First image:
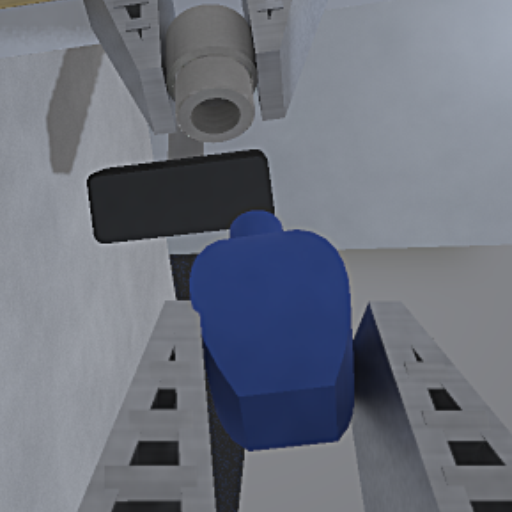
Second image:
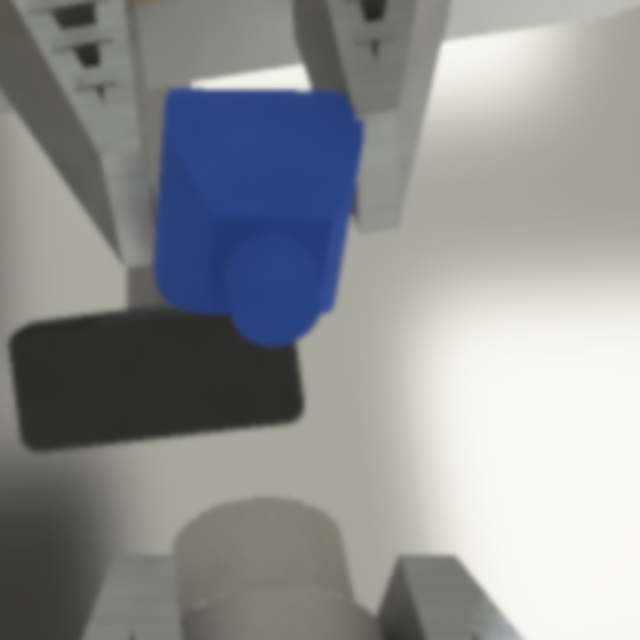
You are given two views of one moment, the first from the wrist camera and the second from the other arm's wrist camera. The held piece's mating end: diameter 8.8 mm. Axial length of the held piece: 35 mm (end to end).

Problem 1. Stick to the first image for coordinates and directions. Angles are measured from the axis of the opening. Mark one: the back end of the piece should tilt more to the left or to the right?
left

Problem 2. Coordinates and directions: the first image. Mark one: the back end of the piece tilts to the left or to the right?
right

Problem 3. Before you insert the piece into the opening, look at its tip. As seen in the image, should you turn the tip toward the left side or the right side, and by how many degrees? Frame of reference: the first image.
The right side, 2 degrees

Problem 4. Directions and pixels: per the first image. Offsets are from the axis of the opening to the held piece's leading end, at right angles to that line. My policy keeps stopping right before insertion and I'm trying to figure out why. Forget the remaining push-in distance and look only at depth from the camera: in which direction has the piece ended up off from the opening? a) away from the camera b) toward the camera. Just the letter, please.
a

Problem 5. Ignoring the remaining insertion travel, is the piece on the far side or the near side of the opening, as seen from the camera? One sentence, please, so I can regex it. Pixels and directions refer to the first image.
It is on the far side.

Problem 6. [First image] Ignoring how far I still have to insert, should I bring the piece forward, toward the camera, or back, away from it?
I should bring it forward.

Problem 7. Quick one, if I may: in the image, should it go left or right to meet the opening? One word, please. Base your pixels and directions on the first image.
left

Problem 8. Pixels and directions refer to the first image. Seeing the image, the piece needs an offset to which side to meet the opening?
The left

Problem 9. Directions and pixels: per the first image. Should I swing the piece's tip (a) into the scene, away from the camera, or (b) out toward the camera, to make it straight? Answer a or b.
b
